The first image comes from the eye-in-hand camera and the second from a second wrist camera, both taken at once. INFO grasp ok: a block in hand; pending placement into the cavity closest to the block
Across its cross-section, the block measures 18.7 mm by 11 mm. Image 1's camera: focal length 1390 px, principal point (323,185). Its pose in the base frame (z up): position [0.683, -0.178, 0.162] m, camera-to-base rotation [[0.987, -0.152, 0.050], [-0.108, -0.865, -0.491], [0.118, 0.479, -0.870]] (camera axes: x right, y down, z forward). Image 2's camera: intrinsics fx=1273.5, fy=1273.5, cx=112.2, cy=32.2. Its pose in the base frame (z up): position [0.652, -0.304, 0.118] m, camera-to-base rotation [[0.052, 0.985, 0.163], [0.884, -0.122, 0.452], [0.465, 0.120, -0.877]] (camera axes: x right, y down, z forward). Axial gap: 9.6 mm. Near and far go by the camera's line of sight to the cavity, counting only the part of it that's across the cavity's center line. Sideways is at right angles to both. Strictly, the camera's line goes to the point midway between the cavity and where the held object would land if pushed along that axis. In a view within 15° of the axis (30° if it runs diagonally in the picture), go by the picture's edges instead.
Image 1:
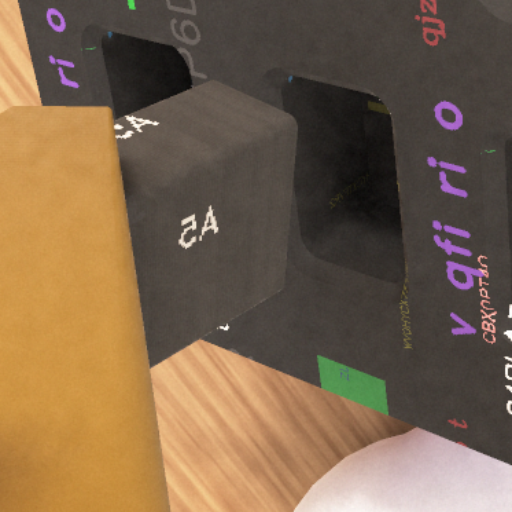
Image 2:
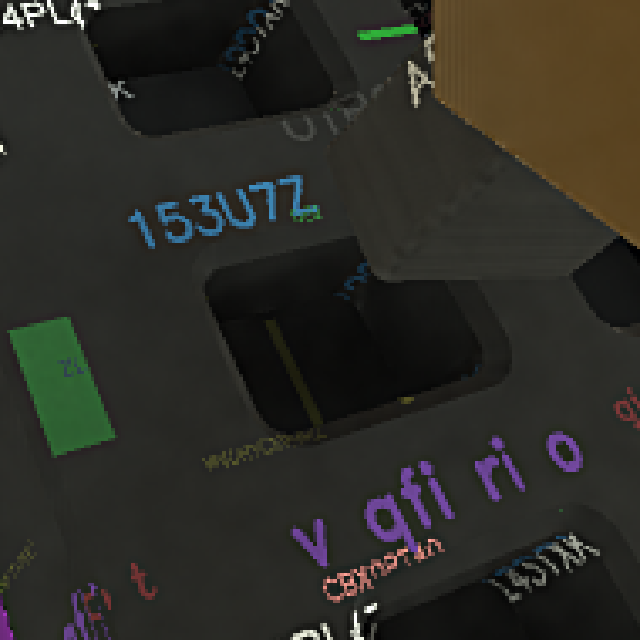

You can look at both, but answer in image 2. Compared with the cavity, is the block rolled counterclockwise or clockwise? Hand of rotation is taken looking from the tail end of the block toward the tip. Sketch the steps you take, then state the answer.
Across its tip, its midline runs from (419,151) to (477,280)
Matched to the cavity, that would run from (411,151) to (486,279)
So it's rolled about 9° clockwise
Final answer: Clockwise
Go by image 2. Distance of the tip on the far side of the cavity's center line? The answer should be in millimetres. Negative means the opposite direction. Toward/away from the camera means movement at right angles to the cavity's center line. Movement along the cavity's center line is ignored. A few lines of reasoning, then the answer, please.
Image 2: tip at (447,213), cavity at (355,313)
Image 1: tip at (247,186), cavity at (334,188)
Let g be the gap along the axis, d the offset away from image 2's camera, and s the offset to the right in image 2
s ≈ -0.2 mm
In image 2 it looks 10.0 mm out along the axis: 0.62 g + 0.78 d = 10.0
In image 1 it looks 6.4 mm out along the axis: 0.76 g - 0.19 d - 0.63 s = 6.4
Solving: g = 9.6 mm, d = 5.2 mm
Final answer: 5.2
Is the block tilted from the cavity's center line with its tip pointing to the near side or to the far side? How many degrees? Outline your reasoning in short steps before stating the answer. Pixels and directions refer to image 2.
If it were straight, the block would be seen about 44° from end-on
It's seen about 51° from end-on
Its tail end leans 51 - 44 = 7° to the far side, so its tip points to the near side
Final answer: 7° to the near side
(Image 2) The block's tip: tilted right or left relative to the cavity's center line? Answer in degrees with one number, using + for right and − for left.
-2
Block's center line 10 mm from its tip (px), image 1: (171,224)
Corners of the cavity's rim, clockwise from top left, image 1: (268,78), (379,105), (398,296), (294,260)
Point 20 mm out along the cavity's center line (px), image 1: (197,288)
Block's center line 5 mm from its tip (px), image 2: (487,175)
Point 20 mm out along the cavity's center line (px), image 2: (488,174)
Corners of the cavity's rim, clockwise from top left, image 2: (201,264), (419,212), (504,361), (279,433)
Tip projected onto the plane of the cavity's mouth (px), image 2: (388,275)
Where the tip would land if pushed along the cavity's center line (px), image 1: (311,142)
